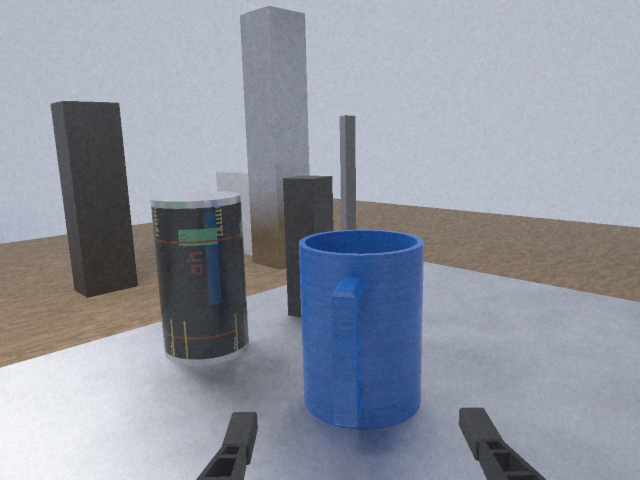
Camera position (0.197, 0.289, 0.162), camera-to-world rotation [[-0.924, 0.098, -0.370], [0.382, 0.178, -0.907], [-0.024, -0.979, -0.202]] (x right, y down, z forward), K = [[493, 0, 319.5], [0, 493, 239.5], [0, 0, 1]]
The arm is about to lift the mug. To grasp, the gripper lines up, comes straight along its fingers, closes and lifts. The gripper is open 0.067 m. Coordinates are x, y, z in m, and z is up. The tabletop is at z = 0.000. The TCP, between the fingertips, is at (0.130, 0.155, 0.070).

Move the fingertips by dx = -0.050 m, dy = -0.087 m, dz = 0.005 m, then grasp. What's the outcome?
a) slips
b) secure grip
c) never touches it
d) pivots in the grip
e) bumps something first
b

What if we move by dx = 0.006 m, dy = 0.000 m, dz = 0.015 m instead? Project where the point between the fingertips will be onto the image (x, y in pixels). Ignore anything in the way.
(342, 381)

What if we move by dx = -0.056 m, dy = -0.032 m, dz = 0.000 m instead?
(439, 351)

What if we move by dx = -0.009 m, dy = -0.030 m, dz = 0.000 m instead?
(343, 374)

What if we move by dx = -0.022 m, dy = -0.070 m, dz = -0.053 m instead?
(335, 434)

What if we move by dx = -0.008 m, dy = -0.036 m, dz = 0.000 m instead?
(335, 368)

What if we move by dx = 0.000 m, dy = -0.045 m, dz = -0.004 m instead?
(309, 372)
